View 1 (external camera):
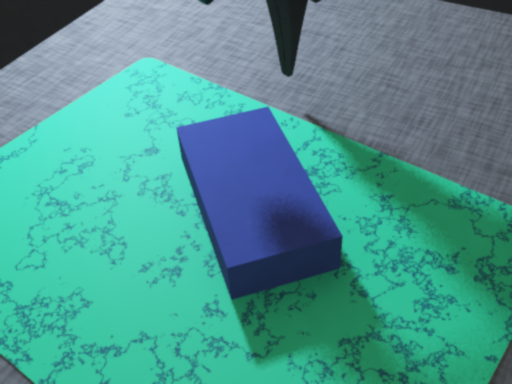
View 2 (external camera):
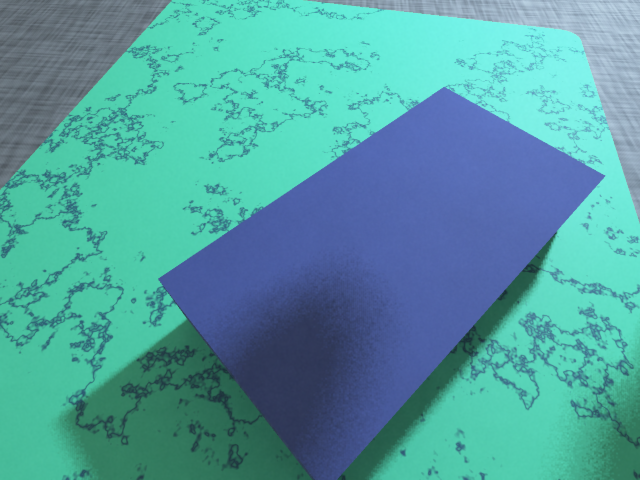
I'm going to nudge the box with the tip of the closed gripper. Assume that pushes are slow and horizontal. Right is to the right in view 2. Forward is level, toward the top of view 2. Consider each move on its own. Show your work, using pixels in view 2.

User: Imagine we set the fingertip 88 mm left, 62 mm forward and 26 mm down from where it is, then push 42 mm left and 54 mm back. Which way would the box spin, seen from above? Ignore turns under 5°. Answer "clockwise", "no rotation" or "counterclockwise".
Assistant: Center of mass: (396, 247)
Path: (499, 131) to (451, 194)
Looking along the push, its line passes 3 mm left of the center of mass.
That leaves almost no lever to turn it.
Answer: no rotation

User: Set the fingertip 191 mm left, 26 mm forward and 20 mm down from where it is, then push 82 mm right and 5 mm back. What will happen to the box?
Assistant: Center of mass: (396, 247)
Path: (344, 162) to (486, 170)
Looking along the push, its line passes 62 mm left of the center of mass.
Pushing on the left turns it clockwise.
Answer: It slides, and turns clockwise by about 25° (seen from above).

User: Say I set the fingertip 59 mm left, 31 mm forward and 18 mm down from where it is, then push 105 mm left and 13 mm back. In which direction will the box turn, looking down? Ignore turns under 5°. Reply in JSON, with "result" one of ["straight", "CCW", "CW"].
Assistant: Center of mass: (396, 247)
Path: (566, 156) to (391, 170)
Looking along the push, its line passes 54 mm right of the center of mass.
Pushing on the right turns it counterclockwise.
Answer: {"result": "CCW"}

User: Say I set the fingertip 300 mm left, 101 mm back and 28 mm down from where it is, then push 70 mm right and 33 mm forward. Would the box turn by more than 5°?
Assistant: Center of mass: (396, 247)
Path: (90, 393) to (265, 318)
Looking along the push, its line passes 1 mm right of the center of mass.
That leaves almost no lever to turn it.
Answer: No.
